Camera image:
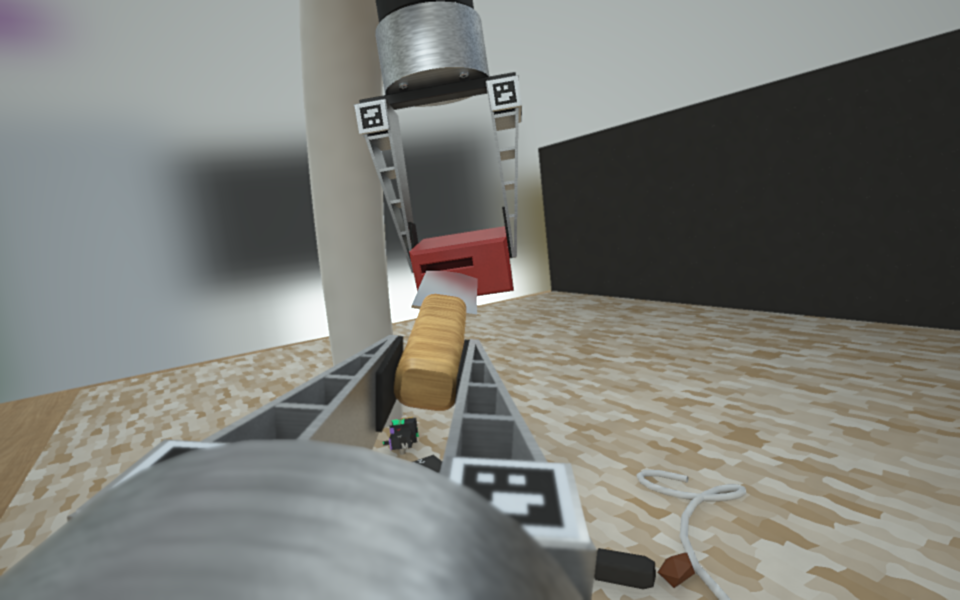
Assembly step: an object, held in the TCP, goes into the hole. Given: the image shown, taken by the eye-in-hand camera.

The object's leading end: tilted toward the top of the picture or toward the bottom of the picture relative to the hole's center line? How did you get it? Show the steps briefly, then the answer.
Leading end at (452, 272)
50 mm back along its center line: (446, 298)
If it were straight, that would be at (442, 294)
The difference has a component of 3.6 px toward the bottom of the picture
At about 2.32 px/mm, that's 3.6 / 2.32 = 1.6 mm
Its rear end leans asin(1.6 / 50) = 2° that way, so its leading end points toward the top of the picture
Final answer: Up
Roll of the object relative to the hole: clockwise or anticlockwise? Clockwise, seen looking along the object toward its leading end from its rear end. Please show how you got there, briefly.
Across its leading end, its midline runs from (444, 271) to (460, 273)
Matched to the hole, that would run from (444, 274) to (460, 271)
So it's rolled about 18° clockwise
Final answer: Clockwise
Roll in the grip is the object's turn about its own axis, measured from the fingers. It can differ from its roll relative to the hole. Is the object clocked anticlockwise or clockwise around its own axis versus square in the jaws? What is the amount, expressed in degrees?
6 deg clockwise
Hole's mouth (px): (446, 265)
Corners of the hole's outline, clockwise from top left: (420, 265), (472, 257), (473, 265), (421, 273)
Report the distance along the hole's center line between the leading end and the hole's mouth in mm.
Can't tell exactly when looking along the axis: roughly 1 to 32 mm. A look from the side would help.
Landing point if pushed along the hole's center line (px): (455, 266)
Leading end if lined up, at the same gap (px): (443, 272)
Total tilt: 3 deg
